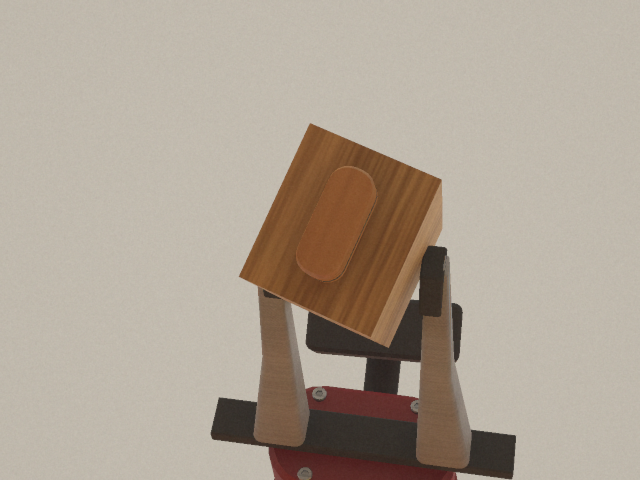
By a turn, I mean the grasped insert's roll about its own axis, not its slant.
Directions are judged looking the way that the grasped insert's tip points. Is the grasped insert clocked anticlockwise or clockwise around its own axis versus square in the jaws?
Anticlockwise

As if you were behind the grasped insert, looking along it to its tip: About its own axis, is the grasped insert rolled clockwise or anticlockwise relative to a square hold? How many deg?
17.7° anticlockwise

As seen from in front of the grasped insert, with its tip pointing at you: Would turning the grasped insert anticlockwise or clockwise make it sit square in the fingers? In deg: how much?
17.7° anticlockwise

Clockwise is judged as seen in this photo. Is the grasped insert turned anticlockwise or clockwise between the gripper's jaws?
Clockwise
